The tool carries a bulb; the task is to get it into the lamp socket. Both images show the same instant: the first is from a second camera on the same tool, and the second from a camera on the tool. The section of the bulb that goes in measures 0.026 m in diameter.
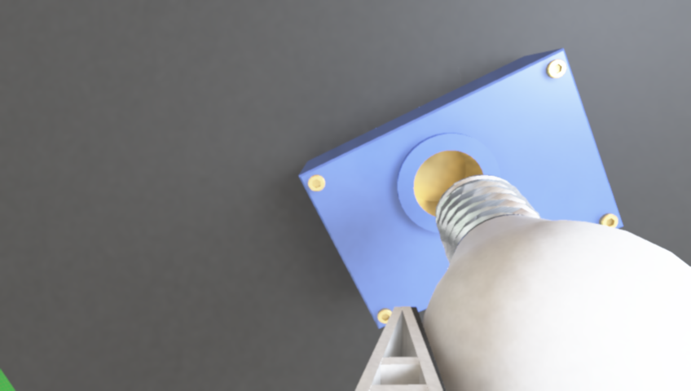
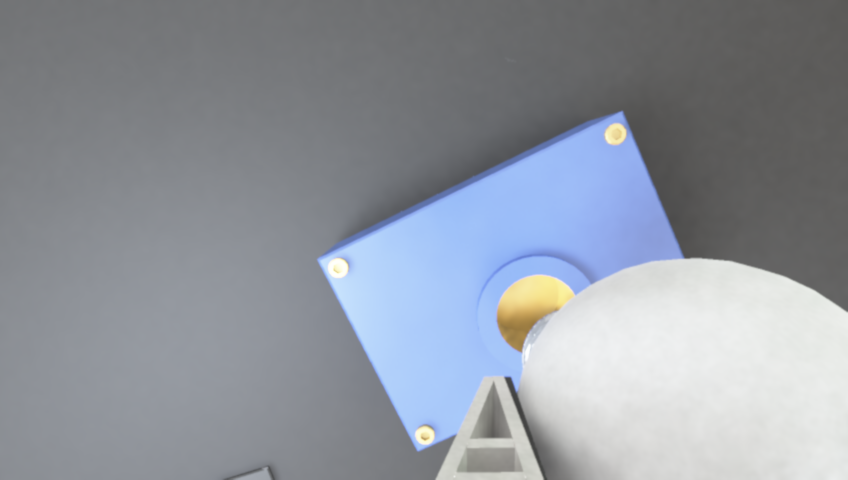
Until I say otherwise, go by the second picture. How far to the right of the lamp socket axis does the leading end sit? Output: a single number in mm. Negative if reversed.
0.1

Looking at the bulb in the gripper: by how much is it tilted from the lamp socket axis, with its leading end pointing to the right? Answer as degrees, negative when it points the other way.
-1

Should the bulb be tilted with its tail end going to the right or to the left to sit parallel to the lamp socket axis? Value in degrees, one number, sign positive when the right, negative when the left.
-1

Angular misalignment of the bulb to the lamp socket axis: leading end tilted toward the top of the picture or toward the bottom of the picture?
down

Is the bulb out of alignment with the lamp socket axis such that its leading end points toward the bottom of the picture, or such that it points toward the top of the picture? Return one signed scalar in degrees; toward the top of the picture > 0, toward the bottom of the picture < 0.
-11

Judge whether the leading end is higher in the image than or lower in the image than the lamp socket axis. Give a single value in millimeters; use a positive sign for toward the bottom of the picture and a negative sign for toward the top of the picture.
0.0
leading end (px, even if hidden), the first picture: [477, 212]
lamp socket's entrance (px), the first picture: [449, 185]
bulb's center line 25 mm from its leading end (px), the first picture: [505, 260]
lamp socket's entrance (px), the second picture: [538, 315]
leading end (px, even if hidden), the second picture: [570, 357]
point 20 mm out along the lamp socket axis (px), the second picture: [553, 336]
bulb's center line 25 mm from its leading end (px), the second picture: [608, 381]
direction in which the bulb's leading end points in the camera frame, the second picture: [-0.01, 0.05, 1.00]
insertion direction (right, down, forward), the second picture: [0.00, -0.14, 0.99]
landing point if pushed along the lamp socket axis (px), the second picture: [538, 315]
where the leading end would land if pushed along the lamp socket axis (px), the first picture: [448, 185]
